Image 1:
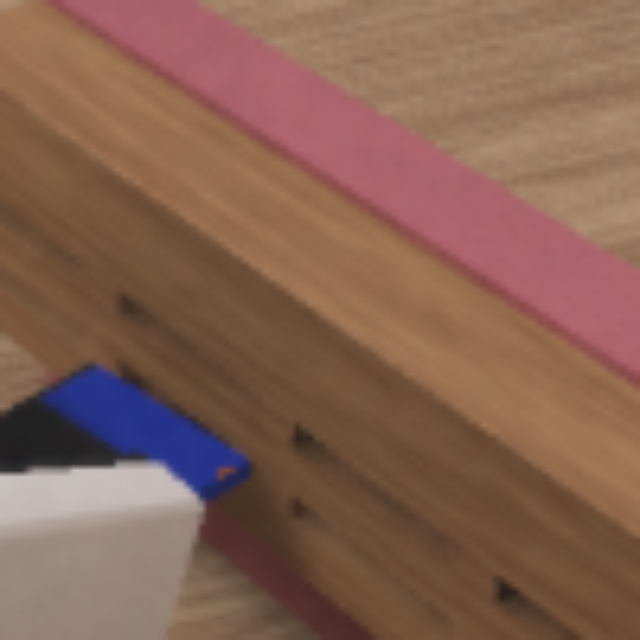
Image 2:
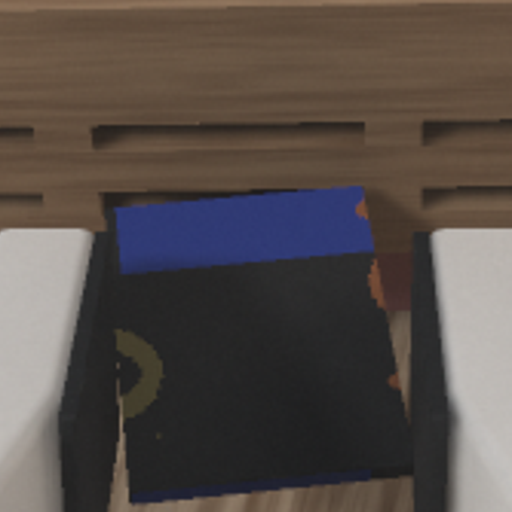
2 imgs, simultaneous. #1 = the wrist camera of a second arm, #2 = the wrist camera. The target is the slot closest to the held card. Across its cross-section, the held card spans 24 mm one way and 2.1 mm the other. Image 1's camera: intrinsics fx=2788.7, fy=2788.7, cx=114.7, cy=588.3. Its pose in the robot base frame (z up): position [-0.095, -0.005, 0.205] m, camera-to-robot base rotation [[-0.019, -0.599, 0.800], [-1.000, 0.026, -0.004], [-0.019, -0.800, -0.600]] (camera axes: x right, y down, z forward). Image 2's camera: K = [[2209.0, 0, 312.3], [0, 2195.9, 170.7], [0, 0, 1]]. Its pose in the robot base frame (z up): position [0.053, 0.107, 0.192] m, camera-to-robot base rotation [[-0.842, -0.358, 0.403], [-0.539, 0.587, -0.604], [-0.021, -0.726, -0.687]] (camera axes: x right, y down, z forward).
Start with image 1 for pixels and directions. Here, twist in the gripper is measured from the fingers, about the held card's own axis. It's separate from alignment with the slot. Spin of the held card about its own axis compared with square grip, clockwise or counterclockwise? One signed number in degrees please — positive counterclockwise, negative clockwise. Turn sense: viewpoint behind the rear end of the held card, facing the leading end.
-0.2

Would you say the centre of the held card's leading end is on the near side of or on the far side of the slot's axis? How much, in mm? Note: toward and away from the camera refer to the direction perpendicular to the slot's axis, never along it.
1 mm to the near side

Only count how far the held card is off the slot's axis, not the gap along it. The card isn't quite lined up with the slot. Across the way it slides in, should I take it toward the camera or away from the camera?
away
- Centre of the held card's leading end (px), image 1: (171, 416)
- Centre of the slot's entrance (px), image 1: (187, 425)
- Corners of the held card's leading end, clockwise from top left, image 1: (93, 360), (251, 459), (252, 476), (94, 376)
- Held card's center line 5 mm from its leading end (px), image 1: (134, 438)
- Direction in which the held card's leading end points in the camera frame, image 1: [0.75, -0.46, 0.47]
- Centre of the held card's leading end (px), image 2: (233, 203)
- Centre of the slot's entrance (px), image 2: (232, 202)
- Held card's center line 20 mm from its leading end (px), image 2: (257, 371)
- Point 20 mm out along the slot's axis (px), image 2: (226, 359)
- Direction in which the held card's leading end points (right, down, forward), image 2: [-0.13, -0.73, 0.67]
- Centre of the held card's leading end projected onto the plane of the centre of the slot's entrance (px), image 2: (234, 187)
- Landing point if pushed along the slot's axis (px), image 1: (188, 410)

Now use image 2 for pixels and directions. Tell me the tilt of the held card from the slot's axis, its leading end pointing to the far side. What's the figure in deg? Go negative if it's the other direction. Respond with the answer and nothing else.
-3.5

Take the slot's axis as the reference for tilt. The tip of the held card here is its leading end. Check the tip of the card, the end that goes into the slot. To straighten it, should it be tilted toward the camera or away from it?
Away from it
